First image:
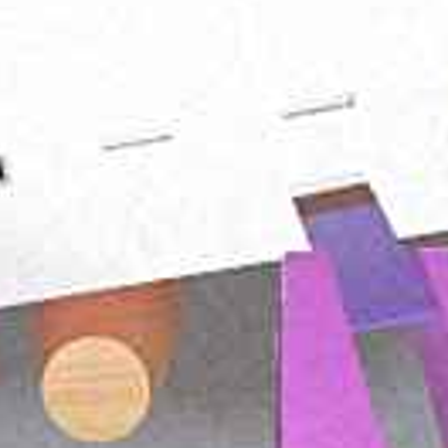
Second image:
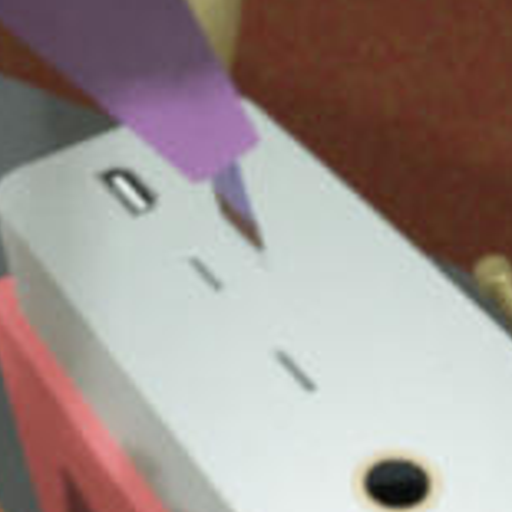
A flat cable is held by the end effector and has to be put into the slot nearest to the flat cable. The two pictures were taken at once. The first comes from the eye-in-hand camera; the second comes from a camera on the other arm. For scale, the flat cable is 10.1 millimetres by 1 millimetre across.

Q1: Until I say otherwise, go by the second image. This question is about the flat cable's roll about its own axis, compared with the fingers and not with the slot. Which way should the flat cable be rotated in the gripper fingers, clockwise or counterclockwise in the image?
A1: Clockwise
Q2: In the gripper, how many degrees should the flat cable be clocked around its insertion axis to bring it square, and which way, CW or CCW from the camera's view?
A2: 12° CW
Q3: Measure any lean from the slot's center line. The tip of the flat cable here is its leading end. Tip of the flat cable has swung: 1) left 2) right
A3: 2
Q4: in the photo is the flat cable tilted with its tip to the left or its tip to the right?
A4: right
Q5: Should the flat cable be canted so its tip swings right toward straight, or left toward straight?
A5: Left
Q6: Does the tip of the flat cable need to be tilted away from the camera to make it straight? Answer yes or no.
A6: no
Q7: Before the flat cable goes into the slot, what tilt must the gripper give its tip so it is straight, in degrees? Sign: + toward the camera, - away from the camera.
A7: +6°
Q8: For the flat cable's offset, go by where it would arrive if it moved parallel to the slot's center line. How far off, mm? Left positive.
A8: 6.1 mm
